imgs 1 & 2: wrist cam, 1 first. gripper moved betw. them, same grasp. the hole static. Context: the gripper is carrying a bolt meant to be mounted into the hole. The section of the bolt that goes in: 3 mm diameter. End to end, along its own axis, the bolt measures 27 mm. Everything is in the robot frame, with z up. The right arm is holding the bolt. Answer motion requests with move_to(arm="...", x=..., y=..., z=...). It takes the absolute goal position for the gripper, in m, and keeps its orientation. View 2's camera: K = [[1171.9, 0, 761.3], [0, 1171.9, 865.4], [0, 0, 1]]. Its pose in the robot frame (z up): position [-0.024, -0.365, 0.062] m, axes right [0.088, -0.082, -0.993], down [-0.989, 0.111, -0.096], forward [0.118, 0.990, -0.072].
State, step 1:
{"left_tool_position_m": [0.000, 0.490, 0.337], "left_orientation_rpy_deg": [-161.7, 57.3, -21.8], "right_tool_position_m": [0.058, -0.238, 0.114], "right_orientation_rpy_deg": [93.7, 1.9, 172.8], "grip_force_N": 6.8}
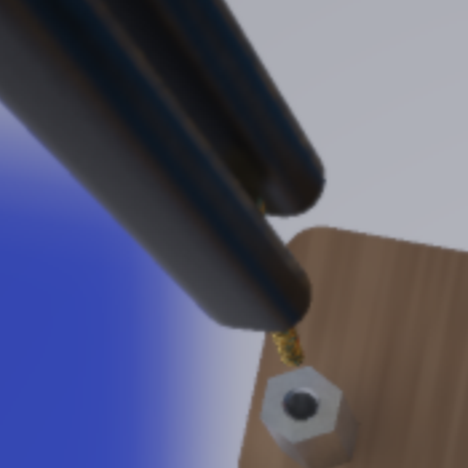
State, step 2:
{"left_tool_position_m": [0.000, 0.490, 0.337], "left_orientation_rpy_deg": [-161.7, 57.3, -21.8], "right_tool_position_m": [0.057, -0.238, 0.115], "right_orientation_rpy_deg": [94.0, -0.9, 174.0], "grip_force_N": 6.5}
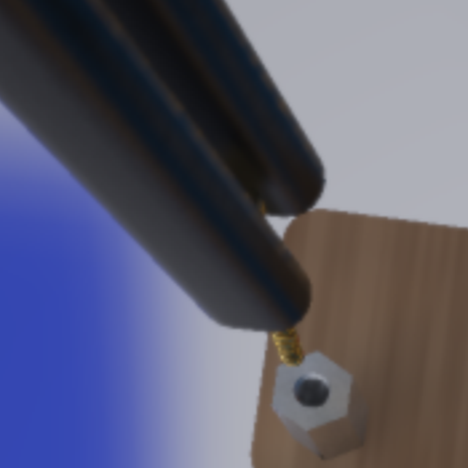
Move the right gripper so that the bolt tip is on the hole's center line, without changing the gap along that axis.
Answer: move_to(arm="right", x=0.057, y=-0.238, z=0.115)

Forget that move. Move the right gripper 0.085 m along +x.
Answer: move_to(arm="right", x=0.142, y=-0.238, z=0.115)
